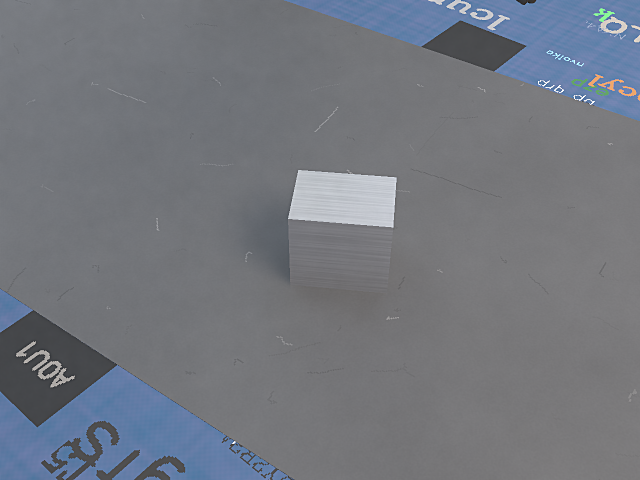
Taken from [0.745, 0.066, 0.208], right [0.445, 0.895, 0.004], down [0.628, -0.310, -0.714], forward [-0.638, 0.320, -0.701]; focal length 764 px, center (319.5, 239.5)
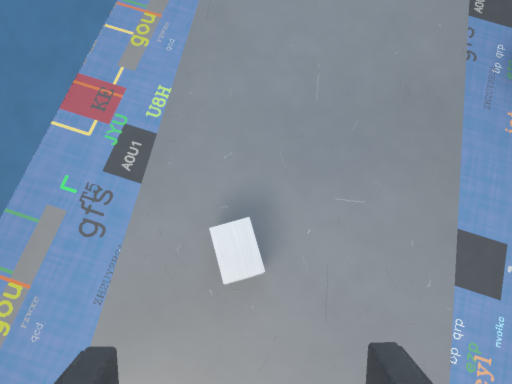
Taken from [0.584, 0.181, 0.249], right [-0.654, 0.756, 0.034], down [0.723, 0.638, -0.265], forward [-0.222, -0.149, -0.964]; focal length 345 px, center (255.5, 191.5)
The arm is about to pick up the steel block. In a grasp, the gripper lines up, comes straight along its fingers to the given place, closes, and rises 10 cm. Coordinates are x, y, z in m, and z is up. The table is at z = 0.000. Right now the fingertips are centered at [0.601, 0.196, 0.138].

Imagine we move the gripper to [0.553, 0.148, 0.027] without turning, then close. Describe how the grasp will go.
It's held firmly, and lifts cleanly.

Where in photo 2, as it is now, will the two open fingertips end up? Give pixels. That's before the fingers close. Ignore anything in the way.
[182, 215] and [292, 215]

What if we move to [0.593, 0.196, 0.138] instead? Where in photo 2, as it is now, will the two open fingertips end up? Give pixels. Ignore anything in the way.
[139, 349] and [381, 345]

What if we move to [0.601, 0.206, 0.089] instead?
[176, 361] and [346, 358]

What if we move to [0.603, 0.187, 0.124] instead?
[110, 346] and [326, 342]

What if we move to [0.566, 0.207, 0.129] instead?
[228, 301] and [442, 299]

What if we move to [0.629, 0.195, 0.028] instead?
[148, 366] and [272, 364]
